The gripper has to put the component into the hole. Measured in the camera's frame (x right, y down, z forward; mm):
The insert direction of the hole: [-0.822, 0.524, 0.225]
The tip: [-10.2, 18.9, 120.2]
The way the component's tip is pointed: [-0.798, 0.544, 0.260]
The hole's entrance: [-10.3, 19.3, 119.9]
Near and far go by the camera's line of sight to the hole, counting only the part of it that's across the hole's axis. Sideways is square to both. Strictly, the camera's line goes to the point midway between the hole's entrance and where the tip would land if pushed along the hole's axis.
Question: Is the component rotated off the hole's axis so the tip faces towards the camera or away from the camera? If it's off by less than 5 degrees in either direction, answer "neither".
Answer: neither
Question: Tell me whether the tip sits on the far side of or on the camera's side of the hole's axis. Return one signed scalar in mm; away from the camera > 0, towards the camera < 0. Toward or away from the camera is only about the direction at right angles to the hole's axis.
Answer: 0.3
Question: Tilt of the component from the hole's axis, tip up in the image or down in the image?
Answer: Down
